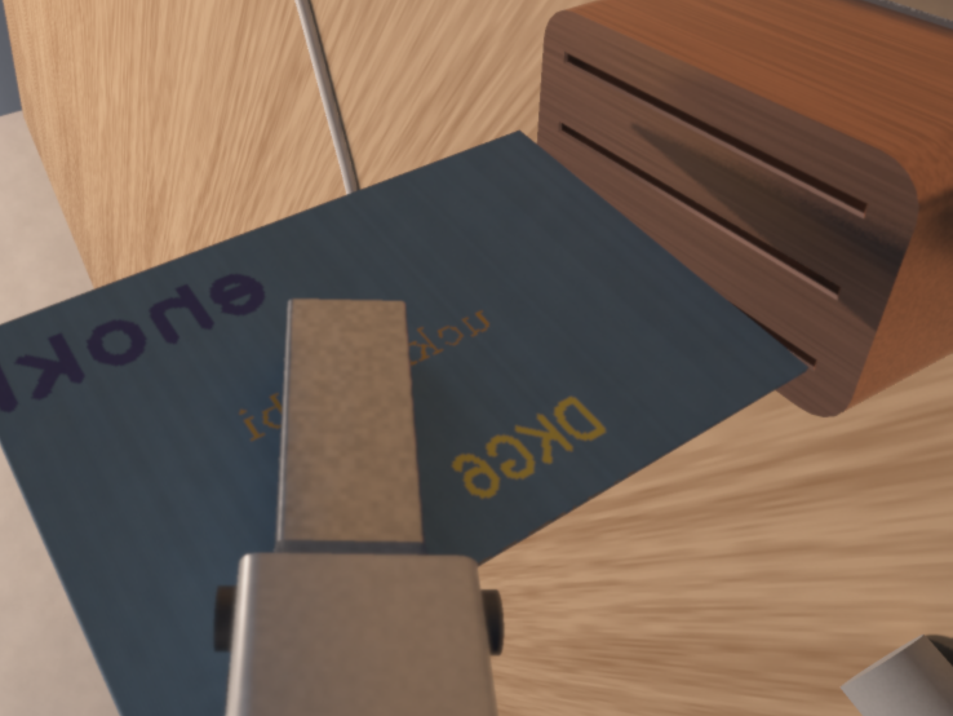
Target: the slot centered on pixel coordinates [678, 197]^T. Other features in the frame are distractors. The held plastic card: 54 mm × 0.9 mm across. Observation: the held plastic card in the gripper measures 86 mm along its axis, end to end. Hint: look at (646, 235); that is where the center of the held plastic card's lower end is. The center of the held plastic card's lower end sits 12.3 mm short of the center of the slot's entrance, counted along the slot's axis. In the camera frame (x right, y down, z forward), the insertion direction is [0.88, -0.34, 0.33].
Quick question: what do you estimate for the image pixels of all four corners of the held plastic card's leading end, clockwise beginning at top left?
(526, 134), (800, 358), (797, 363), (525, 139)
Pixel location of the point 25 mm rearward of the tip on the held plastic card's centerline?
(504, 301)
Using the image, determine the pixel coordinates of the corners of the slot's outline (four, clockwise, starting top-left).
(564, 125), (831, 284), (828, 292), (563, 133)
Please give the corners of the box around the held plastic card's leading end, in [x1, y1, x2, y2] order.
[525, 134, 800, 363]
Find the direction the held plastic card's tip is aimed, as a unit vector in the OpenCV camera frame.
[0.85, -0.36, 0.38]
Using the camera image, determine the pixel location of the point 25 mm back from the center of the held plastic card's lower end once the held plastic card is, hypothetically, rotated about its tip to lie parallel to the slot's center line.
(495, 297)
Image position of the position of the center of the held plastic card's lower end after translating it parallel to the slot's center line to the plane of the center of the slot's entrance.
(714, 208)
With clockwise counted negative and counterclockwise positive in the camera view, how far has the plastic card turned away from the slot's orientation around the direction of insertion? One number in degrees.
-11°
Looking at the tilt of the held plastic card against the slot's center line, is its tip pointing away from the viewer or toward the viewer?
away
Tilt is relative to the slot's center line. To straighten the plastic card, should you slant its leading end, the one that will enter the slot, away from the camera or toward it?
toward
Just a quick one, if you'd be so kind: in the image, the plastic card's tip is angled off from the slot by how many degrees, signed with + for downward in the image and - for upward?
-2°
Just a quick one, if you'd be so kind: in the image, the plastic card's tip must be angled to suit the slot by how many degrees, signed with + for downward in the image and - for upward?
+2°
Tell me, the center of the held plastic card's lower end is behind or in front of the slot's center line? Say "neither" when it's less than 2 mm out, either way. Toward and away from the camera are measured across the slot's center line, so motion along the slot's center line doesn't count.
in front
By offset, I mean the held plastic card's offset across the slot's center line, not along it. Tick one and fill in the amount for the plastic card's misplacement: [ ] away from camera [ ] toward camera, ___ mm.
Toward camera, 6 mm
